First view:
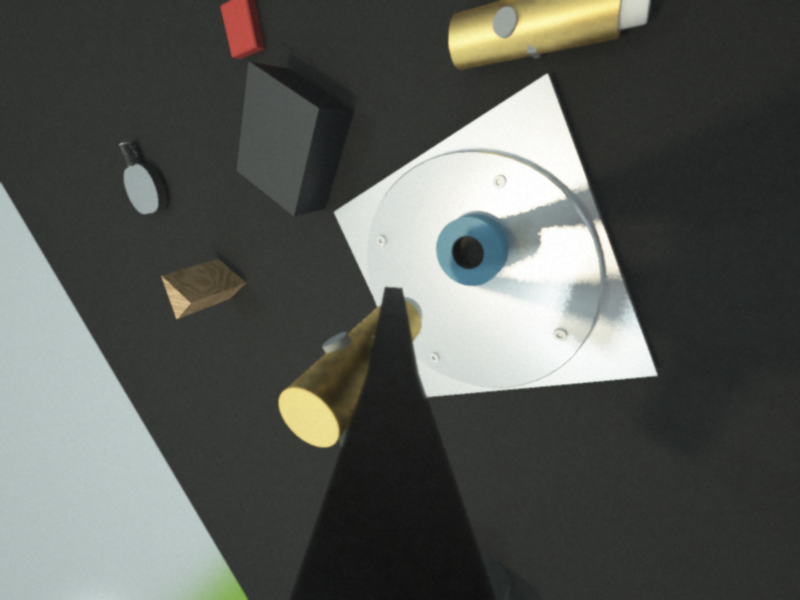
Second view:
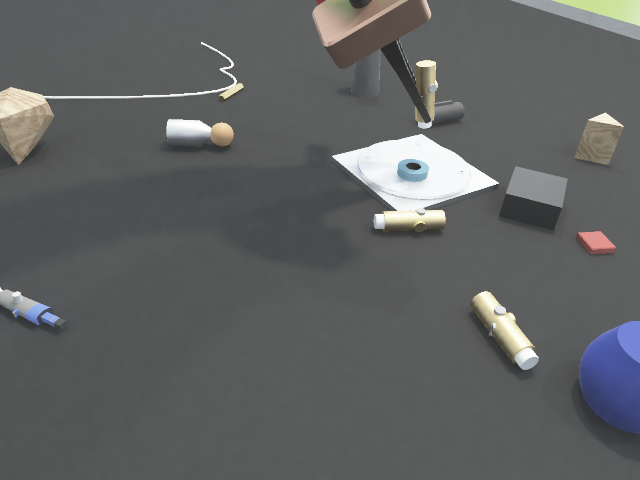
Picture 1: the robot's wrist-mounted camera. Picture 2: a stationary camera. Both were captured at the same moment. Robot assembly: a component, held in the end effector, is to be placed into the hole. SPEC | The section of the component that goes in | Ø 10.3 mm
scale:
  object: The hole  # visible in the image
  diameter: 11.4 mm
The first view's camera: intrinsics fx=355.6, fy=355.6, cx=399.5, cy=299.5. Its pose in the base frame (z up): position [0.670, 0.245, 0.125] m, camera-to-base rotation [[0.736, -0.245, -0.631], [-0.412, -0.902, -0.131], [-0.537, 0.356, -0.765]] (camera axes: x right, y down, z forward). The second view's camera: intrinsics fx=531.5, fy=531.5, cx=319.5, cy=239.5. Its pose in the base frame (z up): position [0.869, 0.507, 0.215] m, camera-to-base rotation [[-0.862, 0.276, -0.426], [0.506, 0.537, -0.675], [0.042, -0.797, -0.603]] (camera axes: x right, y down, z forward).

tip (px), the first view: x=407, y=311
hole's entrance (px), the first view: x=467, y=252
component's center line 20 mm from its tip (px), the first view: x=375, y=345
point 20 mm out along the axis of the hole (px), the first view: x=440, y=270
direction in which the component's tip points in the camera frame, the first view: [0.42, -0.40, 0.82]
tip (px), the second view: x=424, y=125
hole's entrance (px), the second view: x=413, y=166
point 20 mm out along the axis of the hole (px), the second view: x=417, y=142
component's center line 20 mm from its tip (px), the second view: x=425, y=100
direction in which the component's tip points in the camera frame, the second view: [0.10, 0.80, 0.59]
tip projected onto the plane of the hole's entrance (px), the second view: x=418, y=159
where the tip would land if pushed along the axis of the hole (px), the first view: x=448, y=281
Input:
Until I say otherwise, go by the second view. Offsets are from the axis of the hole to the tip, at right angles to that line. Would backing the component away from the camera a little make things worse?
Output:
Yes
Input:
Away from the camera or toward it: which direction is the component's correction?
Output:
Toward the camera.
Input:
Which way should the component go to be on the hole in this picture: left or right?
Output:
left
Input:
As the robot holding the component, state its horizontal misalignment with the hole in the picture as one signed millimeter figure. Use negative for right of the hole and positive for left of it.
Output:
-3 mm
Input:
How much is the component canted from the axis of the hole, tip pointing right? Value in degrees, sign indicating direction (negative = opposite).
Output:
8
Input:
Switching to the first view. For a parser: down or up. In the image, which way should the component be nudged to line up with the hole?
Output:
up
